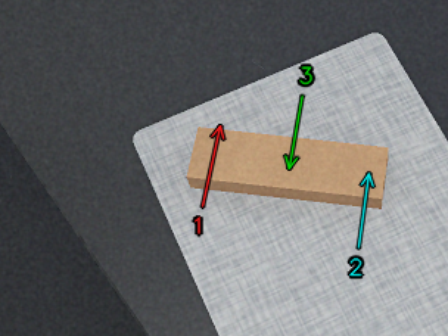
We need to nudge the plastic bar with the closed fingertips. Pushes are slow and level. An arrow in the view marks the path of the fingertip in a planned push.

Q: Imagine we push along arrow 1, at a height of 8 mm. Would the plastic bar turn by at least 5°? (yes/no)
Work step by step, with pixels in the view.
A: The push goes from (202, 206) to (220, 126).
In the view, it goes mostly up.
The center of mass is at (289, 167).
The push's line passes left of the center of mass.
Pushing up, left of the center of mass, turns it clockwise.
Answer: yes
